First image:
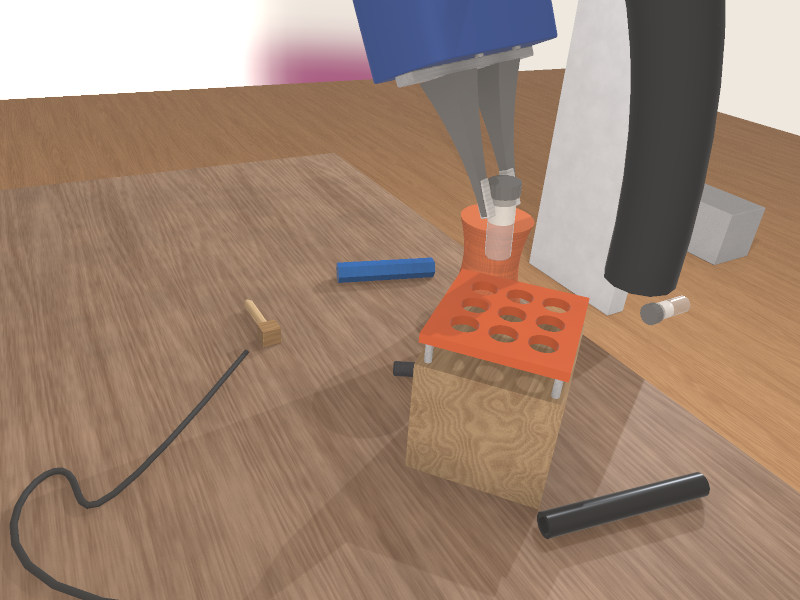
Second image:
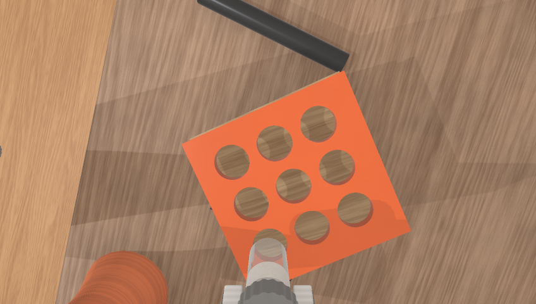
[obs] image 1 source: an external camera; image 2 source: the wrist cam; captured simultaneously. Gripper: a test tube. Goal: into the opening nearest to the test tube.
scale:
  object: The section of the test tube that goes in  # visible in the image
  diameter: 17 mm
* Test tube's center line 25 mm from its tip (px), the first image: x=500, y=220
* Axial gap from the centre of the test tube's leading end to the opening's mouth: 28.1 mm
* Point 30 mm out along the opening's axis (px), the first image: x=490, y=249
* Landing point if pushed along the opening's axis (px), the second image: x=270, y=233
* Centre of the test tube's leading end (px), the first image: x=497, y=255
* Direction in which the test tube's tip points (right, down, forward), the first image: [-0.01, 0.85, 0.53]
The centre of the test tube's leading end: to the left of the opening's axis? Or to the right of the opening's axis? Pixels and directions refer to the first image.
Right
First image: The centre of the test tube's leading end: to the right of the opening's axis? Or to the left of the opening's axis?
Right
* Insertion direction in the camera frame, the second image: [0.05, -0.13, 0.99]
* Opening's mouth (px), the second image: x=270, y=245
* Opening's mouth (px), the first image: x=484, y=288
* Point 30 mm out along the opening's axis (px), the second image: x=267, y=269
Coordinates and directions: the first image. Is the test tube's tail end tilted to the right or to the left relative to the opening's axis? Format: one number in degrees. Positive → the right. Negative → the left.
-3
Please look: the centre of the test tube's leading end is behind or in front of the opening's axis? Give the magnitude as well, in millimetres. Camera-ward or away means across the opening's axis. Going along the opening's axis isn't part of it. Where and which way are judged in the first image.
In front, 3.9 mm
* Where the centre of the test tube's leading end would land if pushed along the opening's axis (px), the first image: x=491, y=292
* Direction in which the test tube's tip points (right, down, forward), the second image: [0.00, -0.16, 0.99]
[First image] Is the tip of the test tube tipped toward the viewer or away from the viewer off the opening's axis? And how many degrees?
Away, 1°
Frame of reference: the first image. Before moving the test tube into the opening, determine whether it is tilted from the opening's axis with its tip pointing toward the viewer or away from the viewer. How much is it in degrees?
Away, 1°
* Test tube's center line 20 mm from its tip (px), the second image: x=267, y=275
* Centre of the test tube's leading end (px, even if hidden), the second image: x=267, y=254
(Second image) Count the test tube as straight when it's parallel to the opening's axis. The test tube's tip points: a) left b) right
a
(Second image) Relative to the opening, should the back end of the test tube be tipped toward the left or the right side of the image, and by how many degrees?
Toward the left side, 3 degrees
